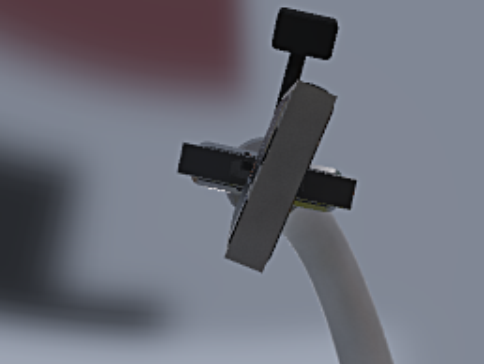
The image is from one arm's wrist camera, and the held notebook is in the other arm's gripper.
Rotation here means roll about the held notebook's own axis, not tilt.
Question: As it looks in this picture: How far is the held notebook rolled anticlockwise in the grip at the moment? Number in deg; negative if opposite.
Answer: -11
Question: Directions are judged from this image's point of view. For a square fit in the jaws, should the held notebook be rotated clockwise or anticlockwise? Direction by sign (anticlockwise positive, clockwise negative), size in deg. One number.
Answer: 11
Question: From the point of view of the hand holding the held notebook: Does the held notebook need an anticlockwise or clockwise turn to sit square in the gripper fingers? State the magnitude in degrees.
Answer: clockwise, 11°
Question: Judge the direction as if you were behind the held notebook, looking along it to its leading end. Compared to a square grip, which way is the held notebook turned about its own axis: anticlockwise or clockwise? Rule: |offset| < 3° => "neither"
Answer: anticlockwise
